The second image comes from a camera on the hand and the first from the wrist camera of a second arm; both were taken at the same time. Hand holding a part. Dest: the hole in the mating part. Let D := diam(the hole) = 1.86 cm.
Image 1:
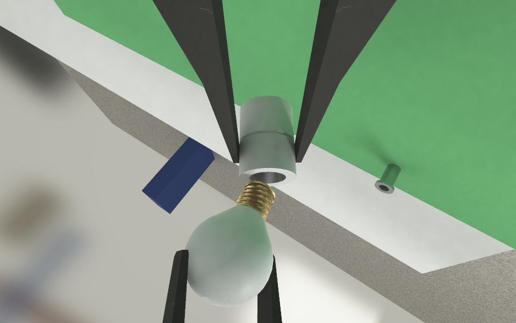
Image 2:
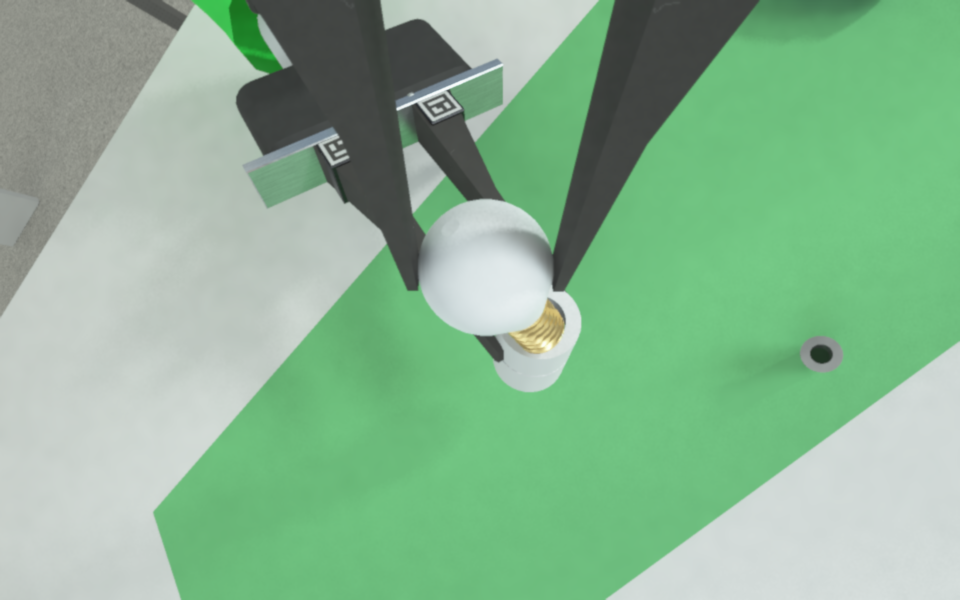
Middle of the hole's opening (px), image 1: (267, 178)
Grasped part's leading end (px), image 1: (260, 191)
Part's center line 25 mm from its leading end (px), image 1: (241, 230)
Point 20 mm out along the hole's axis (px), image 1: (268, 217)
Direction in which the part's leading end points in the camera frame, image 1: [0.35, -0.65, 0.67]
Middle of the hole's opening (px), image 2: (539, 319)
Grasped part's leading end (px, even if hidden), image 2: (542, 332)
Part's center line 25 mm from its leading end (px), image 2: (508, 293)
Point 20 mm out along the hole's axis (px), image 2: (546, 293)
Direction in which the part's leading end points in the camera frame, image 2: [0.49, 0.50, 0.71]
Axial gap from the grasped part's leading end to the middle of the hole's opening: 5 mm
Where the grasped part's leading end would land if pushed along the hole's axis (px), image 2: (540, 338)
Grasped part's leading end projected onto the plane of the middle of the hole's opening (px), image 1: (260, 181)

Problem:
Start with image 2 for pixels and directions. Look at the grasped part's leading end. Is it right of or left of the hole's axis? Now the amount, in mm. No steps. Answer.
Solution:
2 mm right

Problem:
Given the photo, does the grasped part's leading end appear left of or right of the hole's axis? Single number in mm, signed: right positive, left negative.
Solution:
2

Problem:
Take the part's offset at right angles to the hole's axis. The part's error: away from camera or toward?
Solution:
Toward the camera.

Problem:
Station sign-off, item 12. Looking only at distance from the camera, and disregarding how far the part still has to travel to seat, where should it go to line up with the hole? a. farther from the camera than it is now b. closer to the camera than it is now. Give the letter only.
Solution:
a
